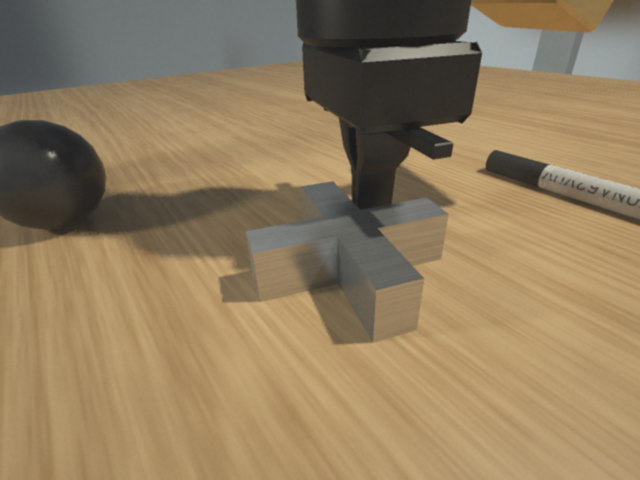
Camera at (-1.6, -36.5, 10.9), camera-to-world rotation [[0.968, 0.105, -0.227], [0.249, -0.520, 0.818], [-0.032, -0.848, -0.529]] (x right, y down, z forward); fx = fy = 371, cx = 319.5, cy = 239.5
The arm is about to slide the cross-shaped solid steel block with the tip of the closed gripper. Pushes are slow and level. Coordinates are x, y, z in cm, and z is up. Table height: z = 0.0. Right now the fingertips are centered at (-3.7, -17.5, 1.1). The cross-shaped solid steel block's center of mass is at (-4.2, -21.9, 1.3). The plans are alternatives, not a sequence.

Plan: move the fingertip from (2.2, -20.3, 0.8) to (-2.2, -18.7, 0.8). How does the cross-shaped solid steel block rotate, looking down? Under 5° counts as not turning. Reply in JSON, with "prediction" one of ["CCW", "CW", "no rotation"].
{"prediction": "CCW"}

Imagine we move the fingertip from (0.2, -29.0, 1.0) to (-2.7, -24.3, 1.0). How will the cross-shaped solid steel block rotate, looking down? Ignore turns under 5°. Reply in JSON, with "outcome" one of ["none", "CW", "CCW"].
{"outcome": "none"}

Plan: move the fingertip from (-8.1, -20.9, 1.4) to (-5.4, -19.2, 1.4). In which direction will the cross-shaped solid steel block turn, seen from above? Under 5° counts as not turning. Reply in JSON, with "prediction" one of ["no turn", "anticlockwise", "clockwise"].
{"prediction": "clockwise"}
